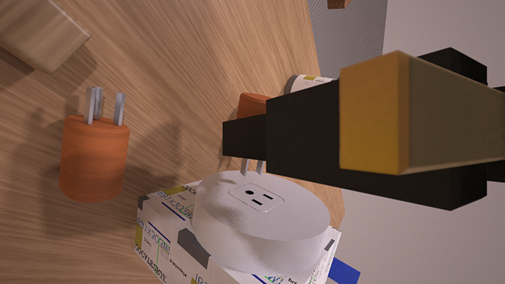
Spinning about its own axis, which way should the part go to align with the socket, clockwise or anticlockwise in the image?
It should go anticlockwise.
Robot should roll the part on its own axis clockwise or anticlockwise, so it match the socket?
anticlockwise
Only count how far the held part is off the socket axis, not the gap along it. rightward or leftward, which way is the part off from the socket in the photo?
leftward
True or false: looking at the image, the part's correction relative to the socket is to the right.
True
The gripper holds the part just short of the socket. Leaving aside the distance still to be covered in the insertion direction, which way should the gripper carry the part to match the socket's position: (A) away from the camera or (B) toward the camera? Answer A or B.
B
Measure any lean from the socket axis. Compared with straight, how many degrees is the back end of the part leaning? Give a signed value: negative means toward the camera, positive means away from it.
-5°
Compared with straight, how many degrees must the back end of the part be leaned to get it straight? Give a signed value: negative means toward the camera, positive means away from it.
+5°
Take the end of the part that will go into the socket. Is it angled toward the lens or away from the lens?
Away from the lens
